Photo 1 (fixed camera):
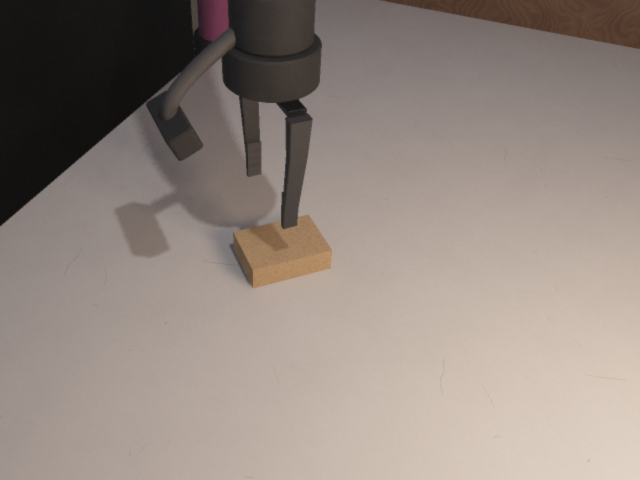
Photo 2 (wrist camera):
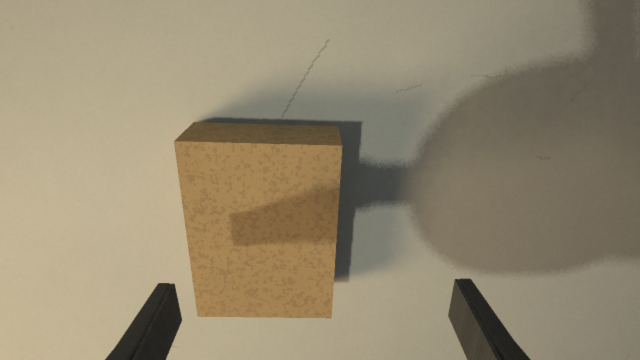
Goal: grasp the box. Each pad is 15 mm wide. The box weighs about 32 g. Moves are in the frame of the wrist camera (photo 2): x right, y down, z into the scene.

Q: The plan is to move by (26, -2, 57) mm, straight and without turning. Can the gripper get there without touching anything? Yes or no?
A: No

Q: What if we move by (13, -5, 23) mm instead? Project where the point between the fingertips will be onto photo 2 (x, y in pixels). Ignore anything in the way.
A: (351, 268)

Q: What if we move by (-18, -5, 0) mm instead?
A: (258, 284)

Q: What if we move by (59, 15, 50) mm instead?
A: (449, 297)

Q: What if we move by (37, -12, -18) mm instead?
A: (453, 276)

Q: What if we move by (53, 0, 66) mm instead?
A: (425, 256)

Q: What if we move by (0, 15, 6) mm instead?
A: (315, 339)

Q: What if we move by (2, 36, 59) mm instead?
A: (321, 336)

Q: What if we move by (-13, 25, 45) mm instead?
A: (286, 323)
